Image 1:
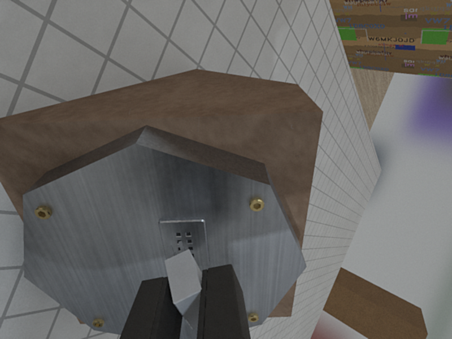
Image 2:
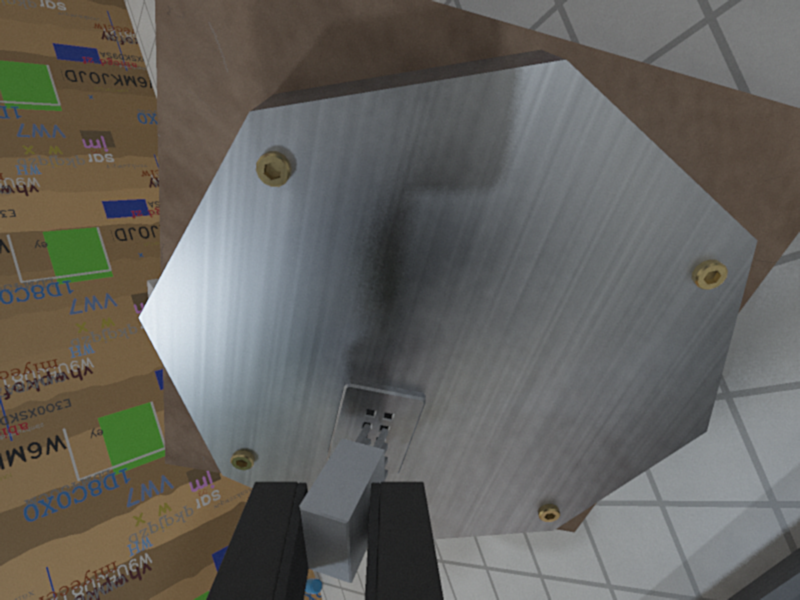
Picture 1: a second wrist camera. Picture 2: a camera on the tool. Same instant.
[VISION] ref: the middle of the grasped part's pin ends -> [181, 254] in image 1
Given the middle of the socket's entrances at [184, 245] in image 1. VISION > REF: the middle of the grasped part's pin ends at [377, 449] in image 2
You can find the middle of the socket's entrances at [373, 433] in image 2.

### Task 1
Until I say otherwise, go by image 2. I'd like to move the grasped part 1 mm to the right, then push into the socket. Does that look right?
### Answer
No. That move goes the wrong way. Tilt the grasped part's rear end 18.3° to the right and 2.5° further from the camera, pivoting on its tip. Turn it 13.8° clockwise, as seen from its rear end. Move the grasped part 1 mm to the left. Then guide it straight in.

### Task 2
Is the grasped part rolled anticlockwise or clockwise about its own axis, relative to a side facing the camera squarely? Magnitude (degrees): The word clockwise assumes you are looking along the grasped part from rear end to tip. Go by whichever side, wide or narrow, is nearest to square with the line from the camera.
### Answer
Anticlockwise, 20.4°
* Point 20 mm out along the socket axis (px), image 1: [177, 296]
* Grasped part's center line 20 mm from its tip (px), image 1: [195, 305]
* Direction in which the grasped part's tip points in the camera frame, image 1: [-0.33, -0.48, 0.81]
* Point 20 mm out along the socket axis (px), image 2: [366, 525]
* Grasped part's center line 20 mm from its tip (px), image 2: [331, 536]
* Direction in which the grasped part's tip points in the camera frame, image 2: [0.33, -0.45, 0.83]
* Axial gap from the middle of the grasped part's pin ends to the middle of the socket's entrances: 4 mm
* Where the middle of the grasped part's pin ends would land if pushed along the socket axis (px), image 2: [378, 434]
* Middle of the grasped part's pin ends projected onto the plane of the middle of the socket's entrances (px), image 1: [182, 245]
